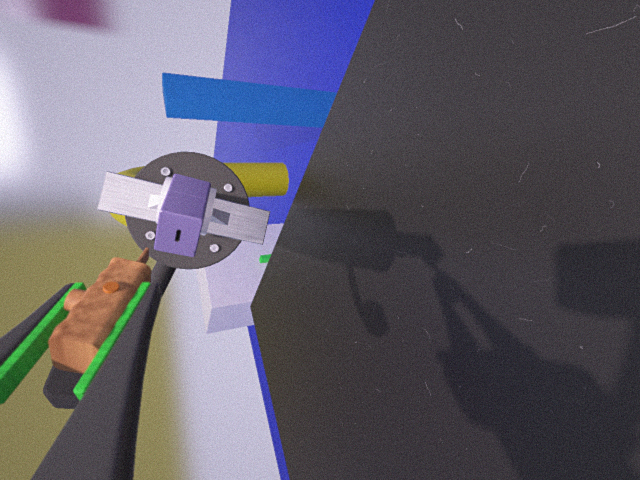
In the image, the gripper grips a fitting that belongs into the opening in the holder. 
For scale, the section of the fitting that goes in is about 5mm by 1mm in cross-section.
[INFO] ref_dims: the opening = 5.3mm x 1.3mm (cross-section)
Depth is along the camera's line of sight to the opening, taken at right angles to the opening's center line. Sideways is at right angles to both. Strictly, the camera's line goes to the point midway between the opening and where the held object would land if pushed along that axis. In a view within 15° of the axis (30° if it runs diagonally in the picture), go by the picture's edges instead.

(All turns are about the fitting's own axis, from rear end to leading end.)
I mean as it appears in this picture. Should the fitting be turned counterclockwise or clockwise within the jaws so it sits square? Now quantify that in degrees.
counterclockwise, 18 degrees
